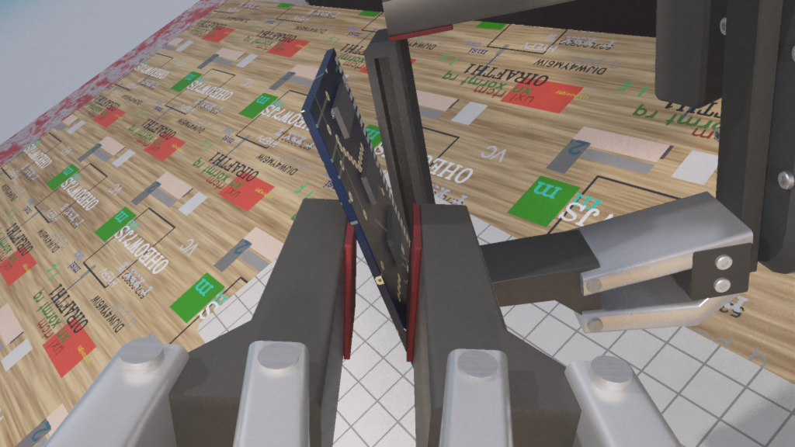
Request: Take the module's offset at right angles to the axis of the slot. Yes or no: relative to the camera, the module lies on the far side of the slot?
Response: No

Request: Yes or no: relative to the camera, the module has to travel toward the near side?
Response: No

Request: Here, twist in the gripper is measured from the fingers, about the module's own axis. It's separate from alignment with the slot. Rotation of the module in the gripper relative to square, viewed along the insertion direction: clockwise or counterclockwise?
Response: Counterclockwise

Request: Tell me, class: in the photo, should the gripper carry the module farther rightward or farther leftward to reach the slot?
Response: It should carry it farther rightward.

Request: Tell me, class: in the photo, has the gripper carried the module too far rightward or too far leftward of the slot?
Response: It has carried it too far leftward.

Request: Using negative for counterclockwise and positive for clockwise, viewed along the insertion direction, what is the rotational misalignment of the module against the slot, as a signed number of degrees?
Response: -9°

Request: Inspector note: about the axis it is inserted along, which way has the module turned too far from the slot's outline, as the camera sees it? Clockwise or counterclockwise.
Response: counterclockwise

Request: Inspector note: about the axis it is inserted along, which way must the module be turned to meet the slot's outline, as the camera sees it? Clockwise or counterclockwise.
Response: clockwise

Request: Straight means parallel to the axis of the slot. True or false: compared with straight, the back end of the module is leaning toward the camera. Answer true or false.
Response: true

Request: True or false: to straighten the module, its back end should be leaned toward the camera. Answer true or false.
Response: false

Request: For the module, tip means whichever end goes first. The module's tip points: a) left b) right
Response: a
